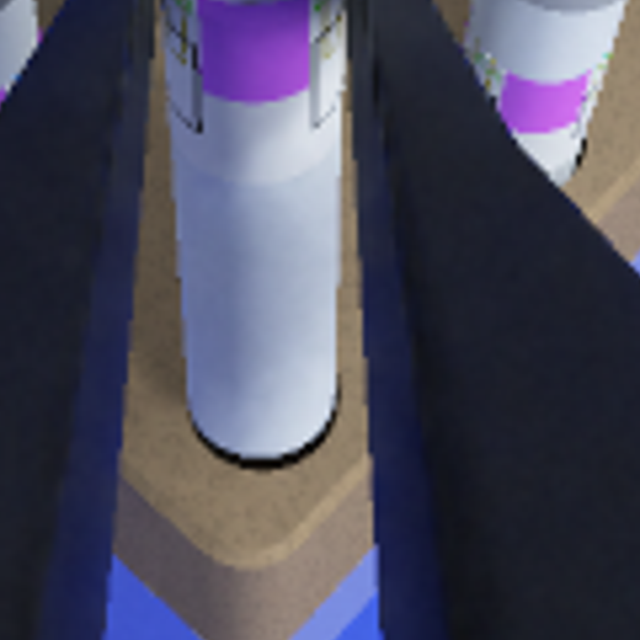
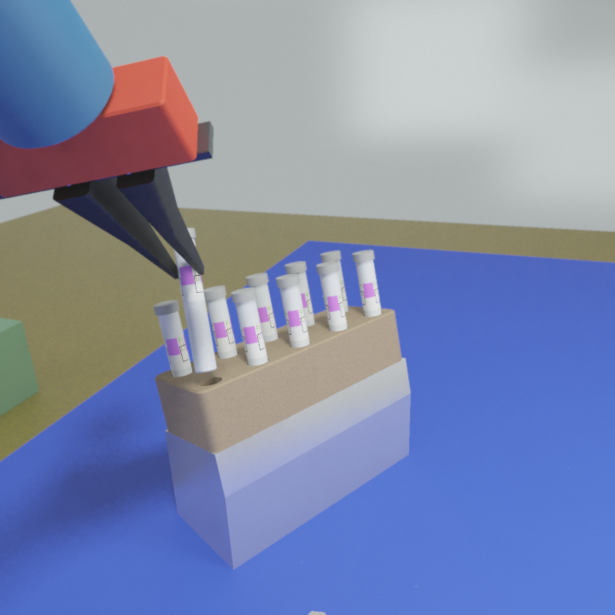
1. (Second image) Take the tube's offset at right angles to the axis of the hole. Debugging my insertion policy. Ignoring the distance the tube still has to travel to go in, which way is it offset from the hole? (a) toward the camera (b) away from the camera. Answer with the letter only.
a
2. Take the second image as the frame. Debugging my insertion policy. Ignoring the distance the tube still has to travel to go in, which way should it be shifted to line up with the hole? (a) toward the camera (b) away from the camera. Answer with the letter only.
b
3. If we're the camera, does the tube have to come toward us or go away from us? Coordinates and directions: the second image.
away from us
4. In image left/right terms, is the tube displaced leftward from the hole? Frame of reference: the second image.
Yes
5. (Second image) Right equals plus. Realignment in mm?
1.3 mm
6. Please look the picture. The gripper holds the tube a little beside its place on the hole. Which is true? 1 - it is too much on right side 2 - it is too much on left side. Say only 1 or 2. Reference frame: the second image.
2
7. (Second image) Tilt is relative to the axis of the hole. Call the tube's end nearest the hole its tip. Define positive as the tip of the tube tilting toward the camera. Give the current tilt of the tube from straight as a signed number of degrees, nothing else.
12
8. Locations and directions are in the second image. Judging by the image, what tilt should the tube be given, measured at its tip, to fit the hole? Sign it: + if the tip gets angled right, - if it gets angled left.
3°
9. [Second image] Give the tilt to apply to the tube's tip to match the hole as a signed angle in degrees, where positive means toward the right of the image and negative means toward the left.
+3°
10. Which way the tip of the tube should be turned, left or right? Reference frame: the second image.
It should be turned to the right.
